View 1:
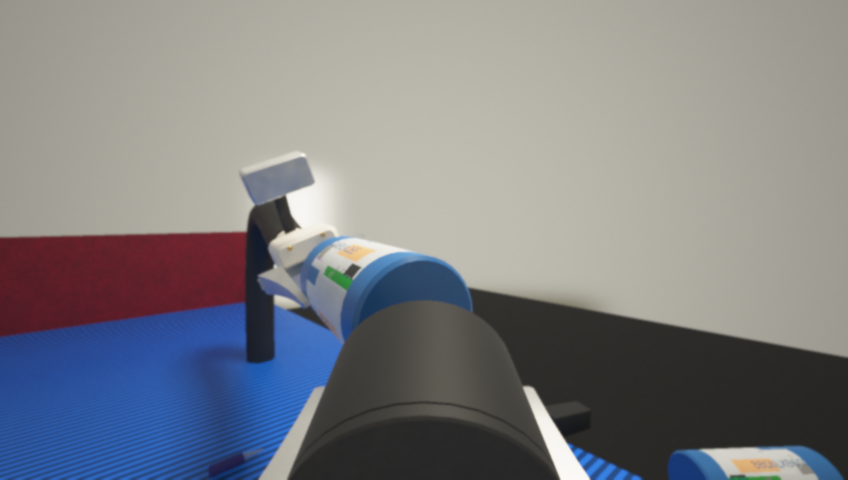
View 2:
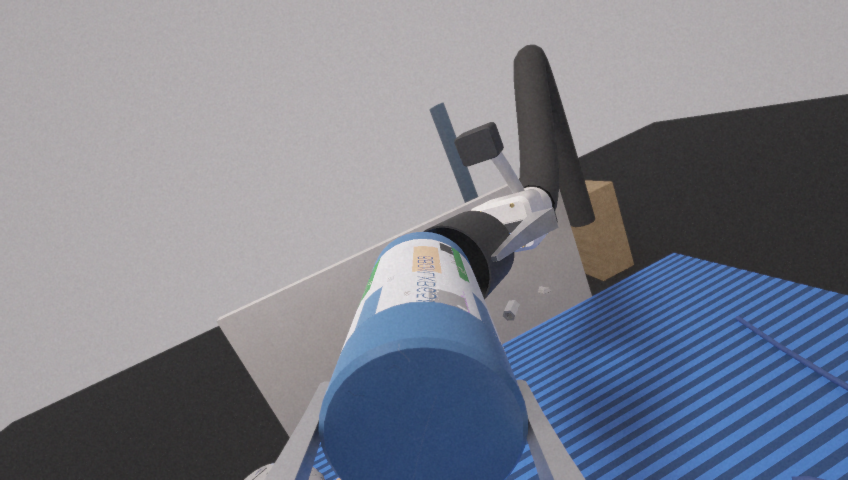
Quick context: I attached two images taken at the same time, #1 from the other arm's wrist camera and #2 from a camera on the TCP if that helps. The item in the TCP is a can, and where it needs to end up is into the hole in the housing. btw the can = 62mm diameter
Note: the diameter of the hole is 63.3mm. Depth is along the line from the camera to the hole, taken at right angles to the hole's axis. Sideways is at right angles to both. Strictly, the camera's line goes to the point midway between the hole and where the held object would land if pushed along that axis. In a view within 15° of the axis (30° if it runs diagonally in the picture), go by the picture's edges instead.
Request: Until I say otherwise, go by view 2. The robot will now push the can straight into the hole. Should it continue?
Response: No. Tilt the can's tail end 17 deg toward the top of the picture and 24 deg to the far side, pivoting on its leading end. Move the can 5.0 mm toward the bottom of the picture and 4.5 mm to the far side. Then guide it straight in.
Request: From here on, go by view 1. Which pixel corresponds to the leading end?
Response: (419, 323)
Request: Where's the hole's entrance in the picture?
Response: (424, 384)
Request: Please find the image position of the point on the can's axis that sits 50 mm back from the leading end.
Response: (379, 299)
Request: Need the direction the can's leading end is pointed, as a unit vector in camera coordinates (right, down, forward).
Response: [0.47, 0.08, -0.88]
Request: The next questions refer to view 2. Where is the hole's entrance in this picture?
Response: (446, 270)
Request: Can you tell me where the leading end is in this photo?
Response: (422, 279)
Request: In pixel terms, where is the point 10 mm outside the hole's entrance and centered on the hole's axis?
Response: (440, 275)
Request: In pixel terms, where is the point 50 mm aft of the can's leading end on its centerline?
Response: (422, 315)
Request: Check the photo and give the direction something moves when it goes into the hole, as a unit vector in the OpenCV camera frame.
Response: [0.48, -0.25, 0.84]
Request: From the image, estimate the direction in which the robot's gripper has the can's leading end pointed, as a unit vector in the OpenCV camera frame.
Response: [-0.01, -0.25, 0.97]
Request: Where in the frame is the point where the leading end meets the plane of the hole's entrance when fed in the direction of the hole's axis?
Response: (447, 262)
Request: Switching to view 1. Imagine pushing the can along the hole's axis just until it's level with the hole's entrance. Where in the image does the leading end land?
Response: (417, 368)
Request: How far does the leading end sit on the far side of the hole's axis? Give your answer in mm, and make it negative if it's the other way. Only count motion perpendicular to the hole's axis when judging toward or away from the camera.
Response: -6.3
